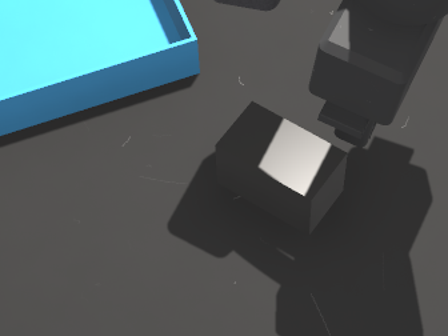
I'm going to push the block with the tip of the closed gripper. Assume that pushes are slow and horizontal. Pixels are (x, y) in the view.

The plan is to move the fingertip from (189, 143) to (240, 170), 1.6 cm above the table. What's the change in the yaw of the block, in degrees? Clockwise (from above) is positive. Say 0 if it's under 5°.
-14
